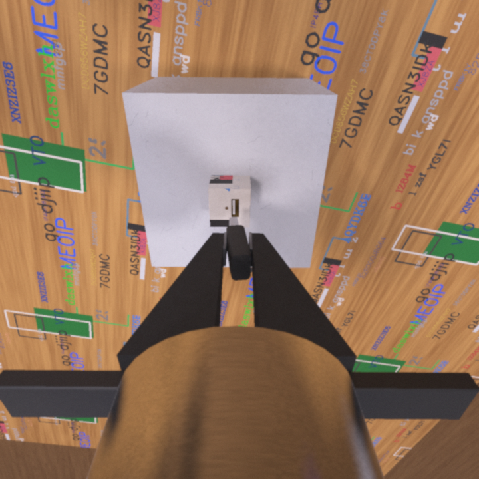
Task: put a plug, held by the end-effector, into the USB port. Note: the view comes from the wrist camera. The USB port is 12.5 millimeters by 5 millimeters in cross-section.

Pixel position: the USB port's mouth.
(235, 208)

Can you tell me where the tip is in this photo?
(233, 226)

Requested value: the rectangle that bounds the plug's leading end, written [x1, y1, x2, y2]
[229, 216, 237, 235]

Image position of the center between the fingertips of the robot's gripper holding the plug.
(237, 240)

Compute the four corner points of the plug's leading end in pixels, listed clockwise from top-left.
(229, 216), (237, 216), (237, 234), (229, 235)

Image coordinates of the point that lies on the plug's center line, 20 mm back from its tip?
(236, 245)

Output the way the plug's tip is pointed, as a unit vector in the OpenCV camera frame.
[-0.11, -0.53, 0.84]

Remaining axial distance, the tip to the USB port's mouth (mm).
20.9 mm

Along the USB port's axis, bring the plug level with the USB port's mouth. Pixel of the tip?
(233, 209)

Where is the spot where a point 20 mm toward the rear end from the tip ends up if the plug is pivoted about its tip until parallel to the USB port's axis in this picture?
(232, 245)

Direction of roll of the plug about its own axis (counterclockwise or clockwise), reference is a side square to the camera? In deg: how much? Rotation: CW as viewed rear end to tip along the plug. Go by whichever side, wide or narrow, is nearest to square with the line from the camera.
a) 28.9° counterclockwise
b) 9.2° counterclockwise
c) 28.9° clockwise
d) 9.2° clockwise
d

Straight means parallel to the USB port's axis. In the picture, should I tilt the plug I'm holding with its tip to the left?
No

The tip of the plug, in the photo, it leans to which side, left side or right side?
left

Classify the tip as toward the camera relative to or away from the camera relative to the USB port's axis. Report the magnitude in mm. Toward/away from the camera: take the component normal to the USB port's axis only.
0.9 mm away
